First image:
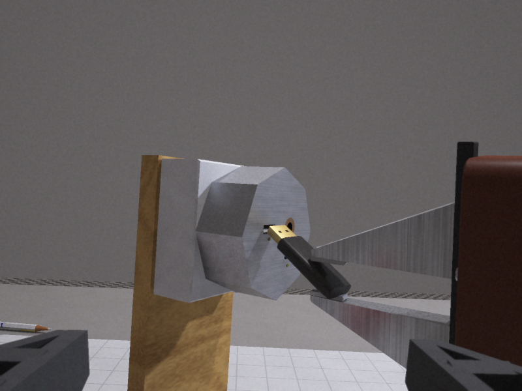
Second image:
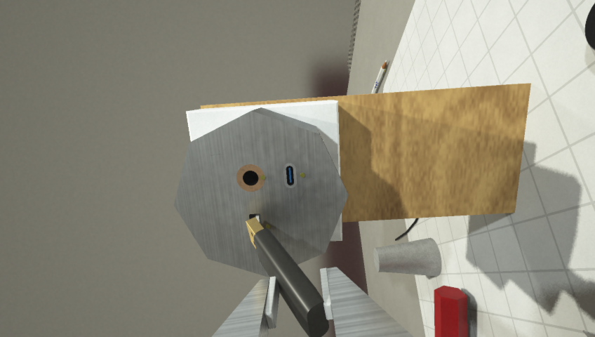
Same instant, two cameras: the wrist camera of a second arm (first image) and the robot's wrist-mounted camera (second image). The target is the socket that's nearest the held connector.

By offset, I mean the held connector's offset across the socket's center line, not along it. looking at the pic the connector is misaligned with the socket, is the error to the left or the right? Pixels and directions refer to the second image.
to the left
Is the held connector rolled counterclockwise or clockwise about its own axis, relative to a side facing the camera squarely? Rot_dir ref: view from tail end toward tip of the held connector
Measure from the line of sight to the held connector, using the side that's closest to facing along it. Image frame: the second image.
Clockwise
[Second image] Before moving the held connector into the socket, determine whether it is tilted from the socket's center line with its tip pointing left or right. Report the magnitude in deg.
33° left
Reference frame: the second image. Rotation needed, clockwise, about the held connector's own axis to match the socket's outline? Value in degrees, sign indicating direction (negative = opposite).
7
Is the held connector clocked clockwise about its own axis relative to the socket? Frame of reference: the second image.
No
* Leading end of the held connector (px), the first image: [275, 228]
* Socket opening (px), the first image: [269, 229]
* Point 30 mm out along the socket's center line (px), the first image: [318, 234]
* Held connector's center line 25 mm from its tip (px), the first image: [304, 257]
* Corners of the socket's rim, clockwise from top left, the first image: [263, 224], [275, 224], [275, 233], [263, 234]
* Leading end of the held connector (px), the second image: [253, 229]
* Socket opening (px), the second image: [256, 227]
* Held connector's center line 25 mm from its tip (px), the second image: [278, 265]
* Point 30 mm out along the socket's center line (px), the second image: [243, 264]
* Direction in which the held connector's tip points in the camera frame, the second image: [-0.50, -0.37, 0.78]
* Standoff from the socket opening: 4 mm
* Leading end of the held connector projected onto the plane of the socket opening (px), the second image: [254, 225]
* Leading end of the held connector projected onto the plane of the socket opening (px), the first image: [270, 228]
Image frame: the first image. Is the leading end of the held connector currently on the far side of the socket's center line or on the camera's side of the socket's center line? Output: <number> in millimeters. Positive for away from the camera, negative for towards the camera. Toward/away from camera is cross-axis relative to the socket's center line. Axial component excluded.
1
